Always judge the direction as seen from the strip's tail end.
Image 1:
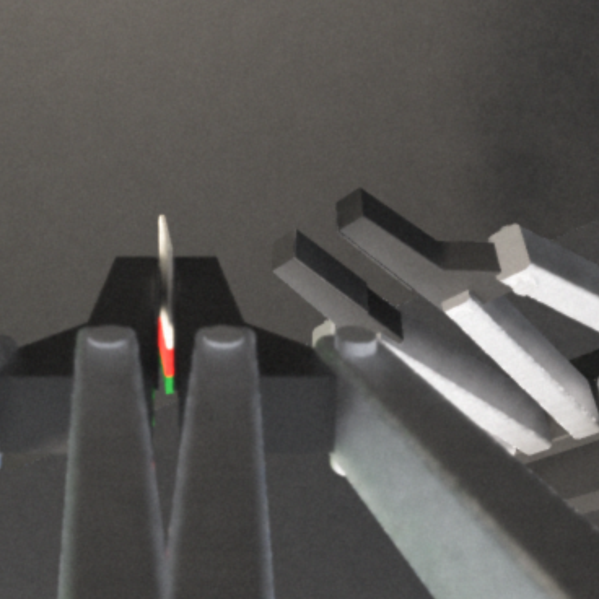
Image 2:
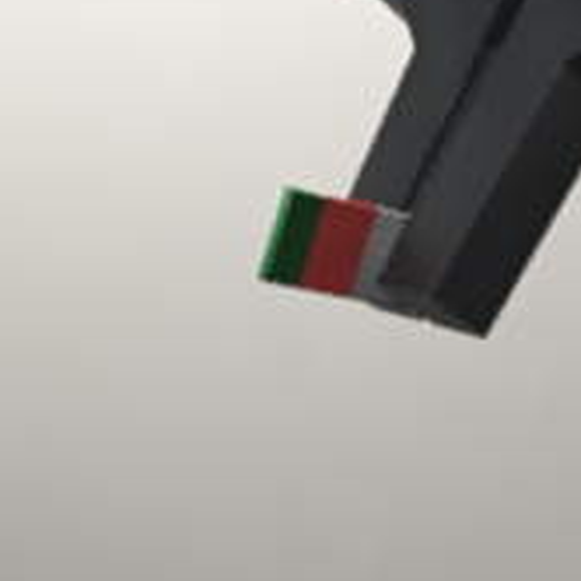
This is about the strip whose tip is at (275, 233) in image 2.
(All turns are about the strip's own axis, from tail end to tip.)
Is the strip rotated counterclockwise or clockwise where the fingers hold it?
Counterclockwise
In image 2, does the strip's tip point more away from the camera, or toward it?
Toward
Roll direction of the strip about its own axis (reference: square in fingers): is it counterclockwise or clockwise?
Counterclockwise
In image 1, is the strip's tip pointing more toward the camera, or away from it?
Away
